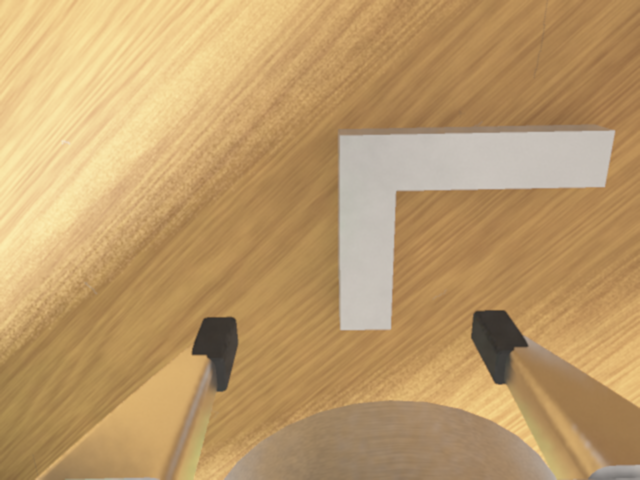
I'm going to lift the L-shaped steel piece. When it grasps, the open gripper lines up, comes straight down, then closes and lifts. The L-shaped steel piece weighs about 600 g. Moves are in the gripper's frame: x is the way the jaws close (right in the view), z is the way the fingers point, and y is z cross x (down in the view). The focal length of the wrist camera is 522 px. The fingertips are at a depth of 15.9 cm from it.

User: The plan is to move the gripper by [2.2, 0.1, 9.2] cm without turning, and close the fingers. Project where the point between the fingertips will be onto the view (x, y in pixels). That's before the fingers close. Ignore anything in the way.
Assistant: [386, 227]

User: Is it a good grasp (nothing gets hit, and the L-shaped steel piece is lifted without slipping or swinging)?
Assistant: Yes.
